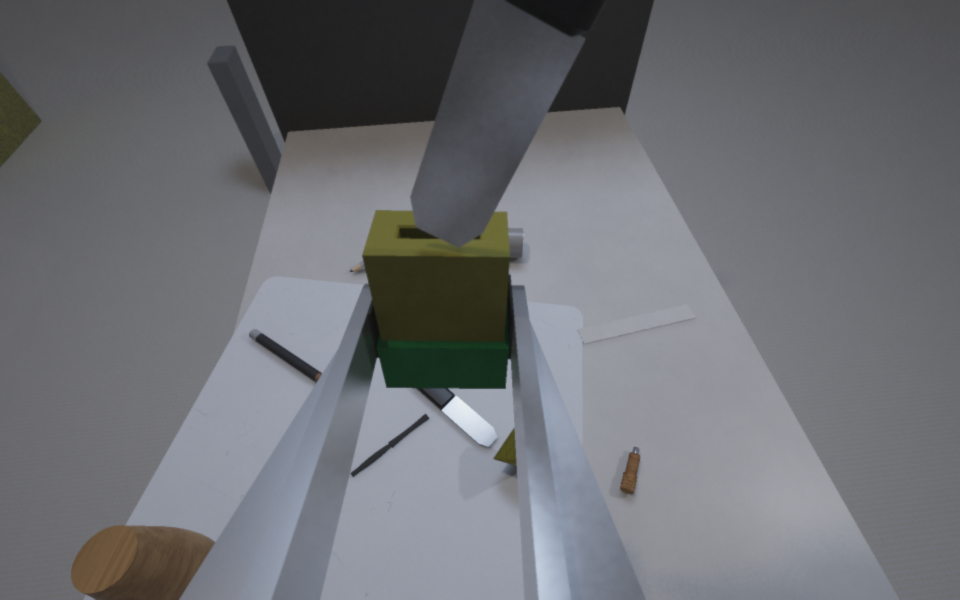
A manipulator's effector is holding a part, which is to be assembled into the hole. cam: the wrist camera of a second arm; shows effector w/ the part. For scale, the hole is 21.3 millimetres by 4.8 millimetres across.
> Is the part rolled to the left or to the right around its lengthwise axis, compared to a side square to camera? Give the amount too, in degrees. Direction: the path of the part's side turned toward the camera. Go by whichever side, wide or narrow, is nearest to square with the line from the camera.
left, 3 deg
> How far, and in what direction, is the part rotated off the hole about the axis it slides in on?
14 degrees clockwise
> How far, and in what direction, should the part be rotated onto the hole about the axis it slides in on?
14 degrees counterclockwise
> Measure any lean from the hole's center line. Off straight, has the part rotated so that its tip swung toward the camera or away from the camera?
Away from the camera
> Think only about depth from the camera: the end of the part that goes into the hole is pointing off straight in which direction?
Away from the camera
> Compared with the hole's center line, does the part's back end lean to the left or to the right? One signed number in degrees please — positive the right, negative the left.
20
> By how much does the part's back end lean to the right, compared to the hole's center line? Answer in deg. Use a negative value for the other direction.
20
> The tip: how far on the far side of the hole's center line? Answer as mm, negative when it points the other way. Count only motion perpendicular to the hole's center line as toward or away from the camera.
-6.7
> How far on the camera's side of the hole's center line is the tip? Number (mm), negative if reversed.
6.7
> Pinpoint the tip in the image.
[438, 236]
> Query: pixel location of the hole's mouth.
[438, 232]
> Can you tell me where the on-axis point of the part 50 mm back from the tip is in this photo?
[528, 25]
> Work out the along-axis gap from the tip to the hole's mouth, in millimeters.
3.6 mm
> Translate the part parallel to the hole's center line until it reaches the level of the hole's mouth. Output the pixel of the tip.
[438, 248]
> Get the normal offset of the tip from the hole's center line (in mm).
6.7 mm
